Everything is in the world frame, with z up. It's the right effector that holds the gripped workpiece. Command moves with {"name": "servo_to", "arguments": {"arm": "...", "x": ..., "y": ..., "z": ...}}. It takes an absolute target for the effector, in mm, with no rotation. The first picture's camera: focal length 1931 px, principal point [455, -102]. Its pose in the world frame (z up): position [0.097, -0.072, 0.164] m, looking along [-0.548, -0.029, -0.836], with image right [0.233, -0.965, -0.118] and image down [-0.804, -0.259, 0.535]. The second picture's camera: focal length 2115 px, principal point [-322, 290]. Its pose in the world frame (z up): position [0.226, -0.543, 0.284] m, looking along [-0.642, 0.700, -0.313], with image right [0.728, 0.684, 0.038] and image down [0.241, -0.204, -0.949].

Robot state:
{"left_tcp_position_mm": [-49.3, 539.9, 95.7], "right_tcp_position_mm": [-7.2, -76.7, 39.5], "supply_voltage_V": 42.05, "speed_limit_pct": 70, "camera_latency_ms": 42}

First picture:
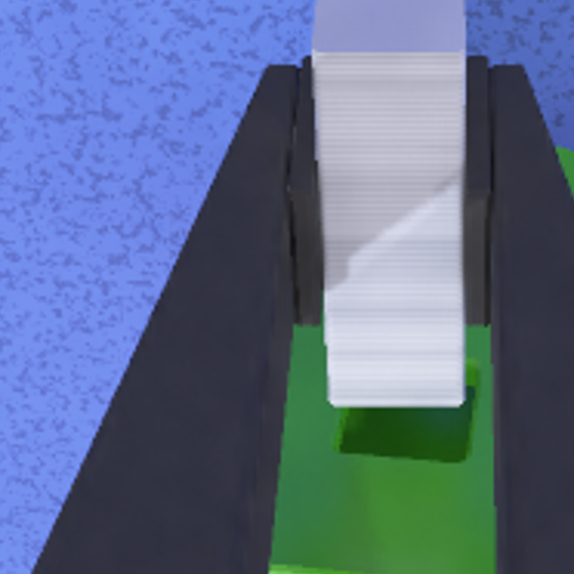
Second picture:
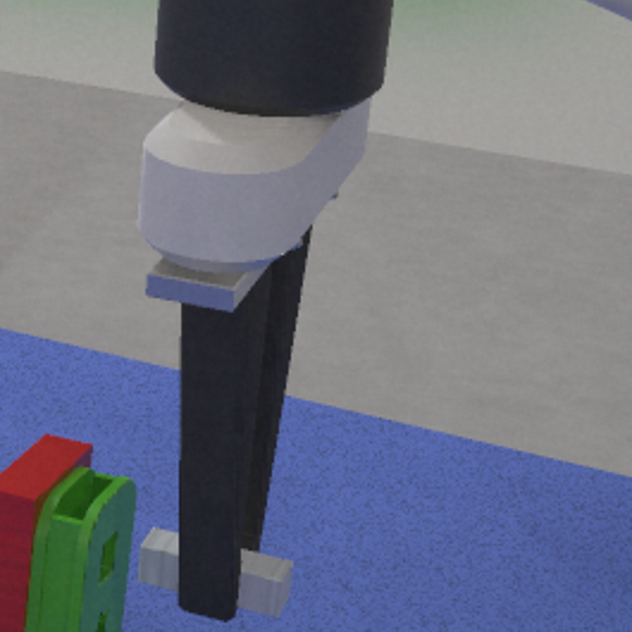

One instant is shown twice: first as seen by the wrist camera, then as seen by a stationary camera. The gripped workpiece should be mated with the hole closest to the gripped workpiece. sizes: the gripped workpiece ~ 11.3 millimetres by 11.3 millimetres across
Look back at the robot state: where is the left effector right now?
[-49.3, 539.9, 95.7]
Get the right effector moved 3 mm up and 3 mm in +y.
{"name": "servo_to", "arguments": {"arm": "right", "x": -7.2, "y": -73.7, "z": 42.5}}
